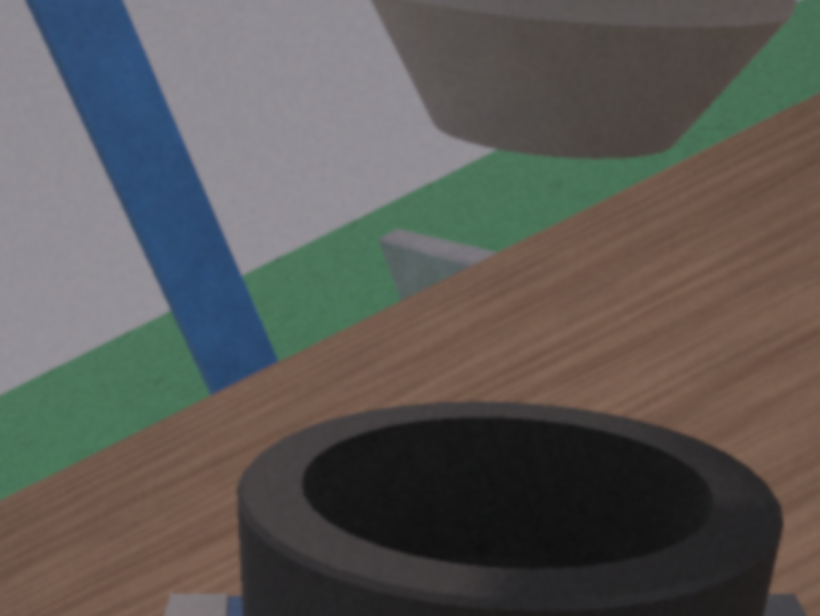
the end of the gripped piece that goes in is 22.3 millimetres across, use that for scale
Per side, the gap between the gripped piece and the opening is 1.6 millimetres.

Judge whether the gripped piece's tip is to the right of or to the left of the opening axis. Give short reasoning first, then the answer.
Tip at (553, 129), opening at (503, 481)
Gap along the axis ≈ 19.6 mm
Pushed straight in, it lands at (522, 464)
Its miss has a component of 17.6 px to the right
Scale that way ≈ 15.77 px/mm
Offset = 17.6 / 15.77 = 1.1 mm
Answer: Right
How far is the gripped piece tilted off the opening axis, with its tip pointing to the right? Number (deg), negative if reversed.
-4
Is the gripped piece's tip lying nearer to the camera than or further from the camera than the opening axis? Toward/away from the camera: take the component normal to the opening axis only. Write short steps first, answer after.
Tip at (553, 129), opening at (503, 481)
Gap along the axis ≈ 19.6 mm
Pushed straight in, it lands at (522, 464)
Its miss has a component of 18.3 px further from the camera
Scale that way ≈ 5.59 px/mm
Offset = 18.3 / 5.59 = 3.3 mm
Answer: Further
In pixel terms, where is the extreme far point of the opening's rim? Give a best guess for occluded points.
(510, 417)
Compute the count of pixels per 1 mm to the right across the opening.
16.0
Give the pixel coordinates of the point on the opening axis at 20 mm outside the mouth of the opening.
(532, 128)
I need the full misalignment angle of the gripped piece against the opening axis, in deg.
6 deg
